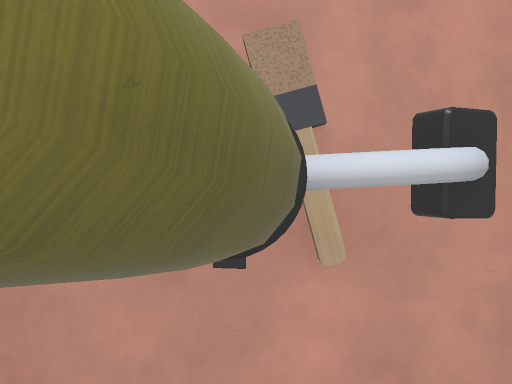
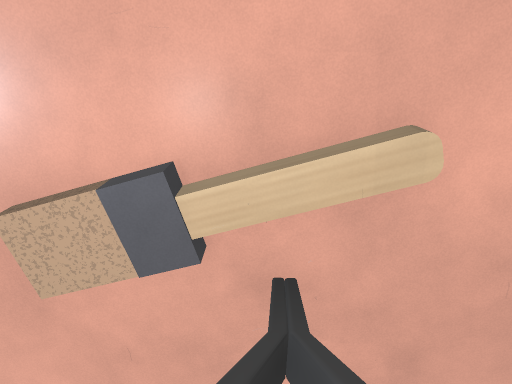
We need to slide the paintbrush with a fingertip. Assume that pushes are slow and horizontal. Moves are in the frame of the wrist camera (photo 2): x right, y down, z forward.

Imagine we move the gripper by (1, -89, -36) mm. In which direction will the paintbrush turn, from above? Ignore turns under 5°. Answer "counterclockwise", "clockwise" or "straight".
counterclockwise
